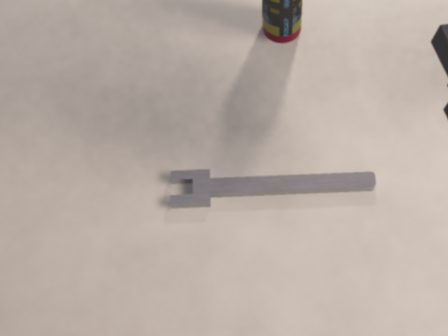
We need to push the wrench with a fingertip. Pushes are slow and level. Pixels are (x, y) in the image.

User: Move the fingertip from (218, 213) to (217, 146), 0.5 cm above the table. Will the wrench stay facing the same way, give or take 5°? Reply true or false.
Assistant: false
